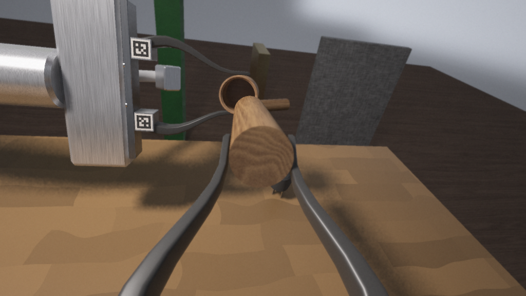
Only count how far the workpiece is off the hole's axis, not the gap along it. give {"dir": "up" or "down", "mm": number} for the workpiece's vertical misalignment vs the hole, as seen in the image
{"dir": "down", "mm": 11.2}
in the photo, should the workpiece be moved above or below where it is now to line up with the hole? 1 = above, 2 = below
1
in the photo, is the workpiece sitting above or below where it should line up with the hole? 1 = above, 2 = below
2
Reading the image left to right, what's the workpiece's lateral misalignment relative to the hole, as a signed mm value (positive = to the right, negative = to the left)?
+11.2 mm
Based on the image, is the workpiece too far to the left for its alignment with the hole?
No
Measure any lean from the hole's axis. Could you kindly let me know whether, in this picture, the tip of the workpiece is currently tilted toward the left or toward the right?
The tip is tilted toward the left.
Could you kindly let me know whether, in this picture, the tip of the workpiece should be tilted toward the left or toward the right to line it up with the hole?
The tip should be tilted toward the right.
